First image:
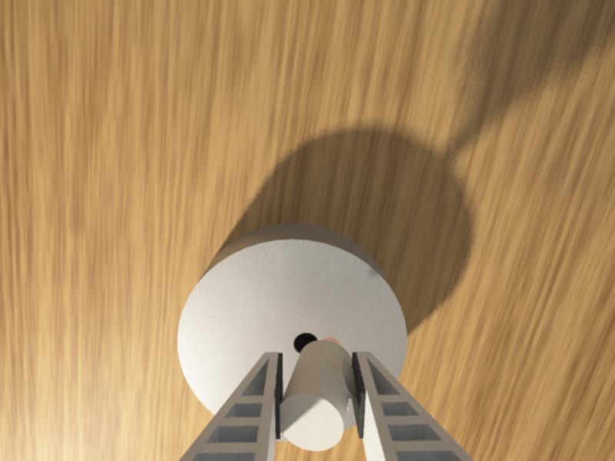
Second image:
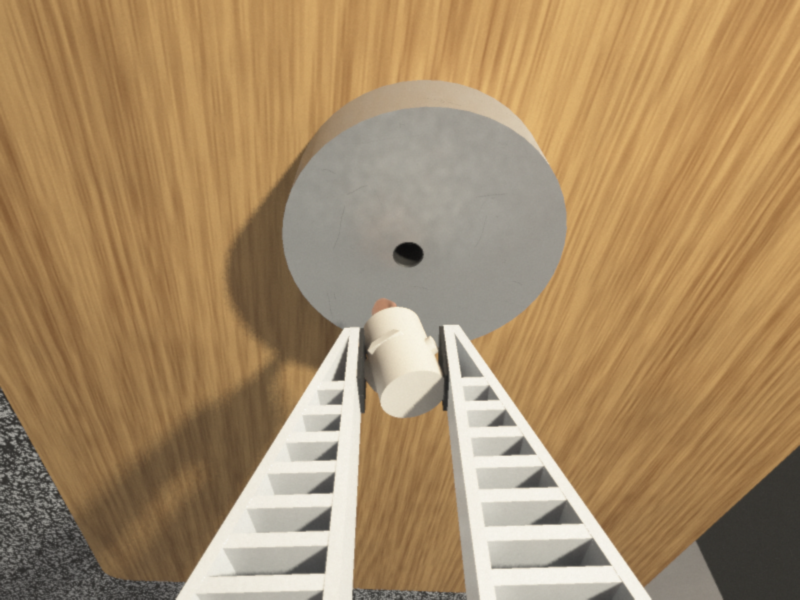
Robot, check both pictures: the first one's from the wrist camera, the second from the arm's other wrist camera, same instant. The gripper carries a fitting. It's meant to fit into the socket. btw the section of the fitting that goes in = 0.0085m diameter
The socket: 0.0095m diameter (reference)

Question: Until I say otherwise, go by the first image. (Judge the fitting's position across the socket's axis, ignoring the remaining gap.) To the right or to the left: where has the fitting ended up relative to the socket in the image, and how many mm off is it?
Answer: To the right, 9.7 mm

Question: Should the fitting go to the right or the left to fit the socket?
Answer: It should go to the left.

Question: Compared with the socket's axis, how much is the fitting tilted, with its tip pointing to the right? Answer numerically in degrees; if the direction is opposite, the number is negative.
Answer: +13.2

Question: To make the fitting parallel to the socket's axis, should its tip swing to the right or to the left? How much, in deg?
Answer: 13.2° left

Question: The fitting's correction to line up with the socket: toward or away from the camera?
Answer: Away

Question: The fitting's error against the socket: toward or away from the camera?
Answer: Toward
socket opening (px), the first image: (306, 344)
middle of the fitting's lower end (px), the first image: (331, 342)
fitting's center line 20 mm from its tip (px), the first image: (322, 377)
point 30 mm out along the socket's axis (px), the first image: (307, 394)
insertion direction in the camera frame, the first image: [-0.02, -0.27, 0.96]
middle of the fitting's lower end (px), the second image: (382, 304)
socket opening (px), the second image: (408, 254)
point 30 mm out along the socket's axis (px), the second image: (411, 314)
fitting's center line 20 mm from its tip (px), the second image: (396, 346)
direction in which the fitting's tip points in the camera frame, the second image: [-0.24, -0.61, 0.76]
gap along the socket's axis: 14.1 mm
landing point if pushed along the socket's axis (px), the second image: (382, 278)
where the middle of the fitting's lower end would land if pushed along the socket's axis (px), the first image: (328, 323)
